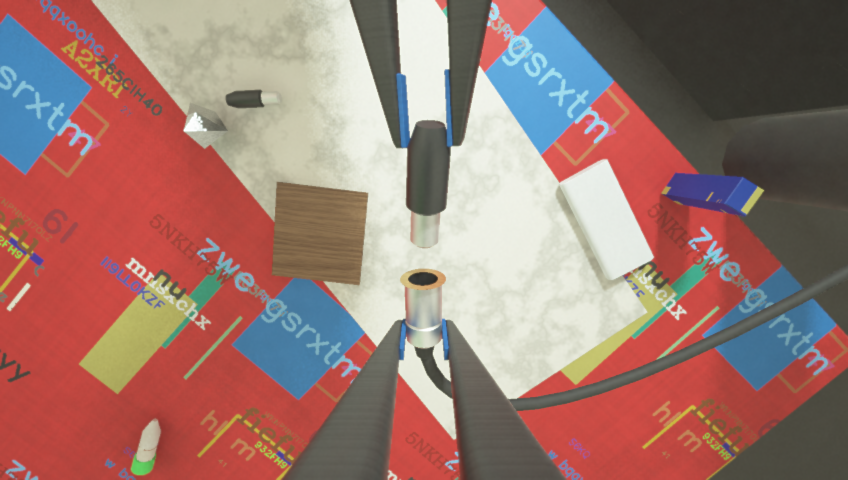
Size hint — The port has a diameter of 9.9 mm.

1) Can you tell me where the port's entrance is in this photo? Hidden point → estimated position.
[423, 278]
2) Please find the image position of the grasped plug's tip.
[424, 243]
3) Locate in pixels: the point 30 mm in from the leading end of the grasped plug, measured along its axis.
[428, 155]
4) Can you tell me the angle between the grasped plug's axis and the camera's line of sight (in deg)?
58°
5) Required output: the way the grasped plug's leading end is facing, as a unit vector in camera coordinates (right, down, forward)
[-0.04, 0.85, 0.53]
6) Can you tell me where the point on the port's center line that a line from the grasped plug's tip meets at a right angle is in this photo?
[422, 247]
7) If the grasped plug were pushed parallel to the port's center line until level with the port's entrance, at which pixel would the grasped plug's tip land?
[424, 274]
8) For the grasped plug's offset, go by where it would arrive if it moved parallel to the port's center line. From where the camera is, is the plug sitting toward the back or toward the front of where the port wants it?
back
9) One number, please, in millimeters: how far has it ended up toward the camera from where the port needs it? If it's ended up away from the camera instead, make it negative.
-3.3 mm
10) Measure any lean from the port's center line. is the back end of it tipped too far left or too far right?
right
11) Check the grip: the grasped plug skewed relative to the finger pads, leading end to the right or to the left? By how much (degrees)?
left, 10°
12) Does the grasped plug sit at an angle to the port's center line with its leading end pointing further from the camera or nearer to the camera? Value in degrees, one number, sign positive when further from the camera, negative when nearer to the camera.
10
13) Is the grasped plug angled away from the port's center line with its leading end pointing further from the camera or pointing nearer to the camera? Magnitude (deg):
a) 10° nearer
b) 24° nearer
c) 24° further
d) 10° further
d
